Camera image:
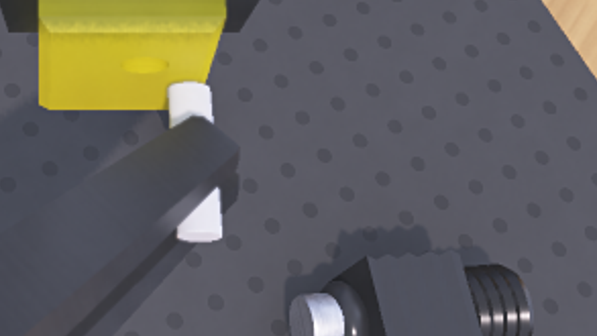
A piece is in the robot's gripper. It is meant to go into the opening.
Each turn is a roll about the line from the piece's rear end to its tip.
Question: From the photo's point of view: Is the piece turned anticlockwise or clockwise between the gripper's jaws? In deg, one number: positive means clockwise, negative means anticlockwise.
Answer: +14
